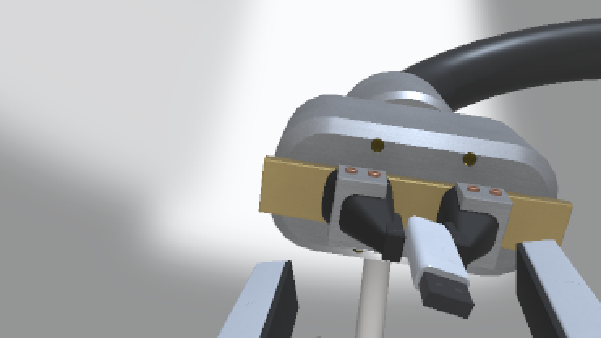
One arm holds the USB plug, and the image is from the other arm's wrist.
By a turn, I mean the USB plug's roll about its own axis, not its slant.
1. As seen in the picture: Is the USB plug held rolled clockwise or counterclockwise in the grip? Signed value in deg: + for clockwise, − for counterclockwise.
+10

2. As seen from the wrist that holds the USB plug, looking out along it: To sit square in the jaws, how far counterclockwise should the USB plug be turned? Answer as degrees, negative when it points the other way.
-10
